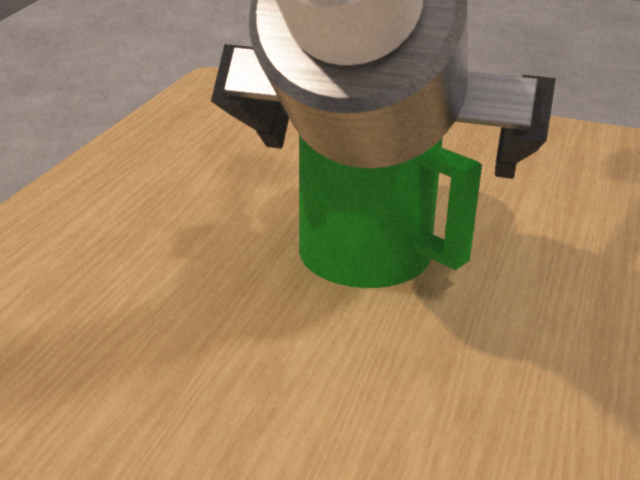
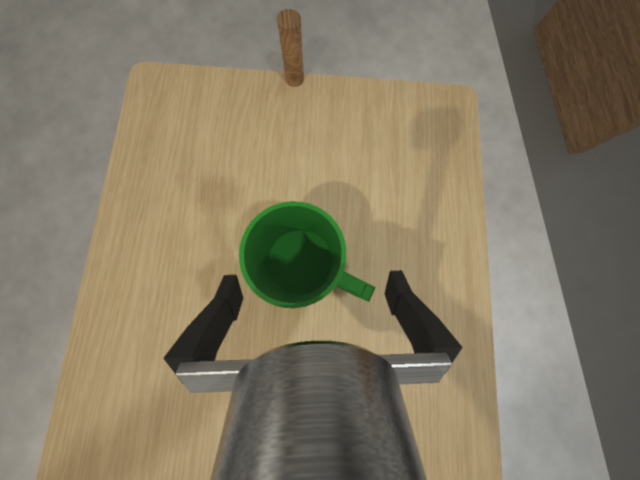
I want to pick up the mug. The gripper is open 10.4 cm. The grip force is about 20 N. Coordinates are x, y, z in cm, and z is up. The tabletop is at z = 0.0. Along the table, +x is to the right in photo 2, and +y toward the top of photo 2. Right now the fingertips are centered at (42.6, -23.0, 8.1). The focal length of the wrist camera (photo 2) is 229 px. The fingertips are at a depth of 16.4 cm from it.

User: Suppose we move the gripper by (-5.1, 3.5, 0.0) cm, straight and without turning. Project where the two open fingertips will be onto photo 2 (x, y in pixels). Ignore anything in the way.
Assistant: (172, 238) and (315, 235)

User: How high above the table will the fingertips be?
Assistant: 8.1 cm

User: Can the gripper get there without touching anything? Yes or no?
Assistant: No

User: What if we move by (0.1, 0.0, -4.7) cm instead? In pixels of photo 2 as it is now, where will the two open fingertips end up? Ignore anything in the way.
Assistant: (257, 285) and (371, 281)

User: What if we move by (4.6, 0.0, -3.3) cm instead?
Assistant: (306, 285) and (426, 282)

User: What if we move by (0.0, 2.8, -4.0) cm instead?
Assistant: (256, 253) and (371, 250)

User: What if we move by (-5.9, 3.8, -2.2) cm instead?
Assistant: (180, 238) and (306, 236)
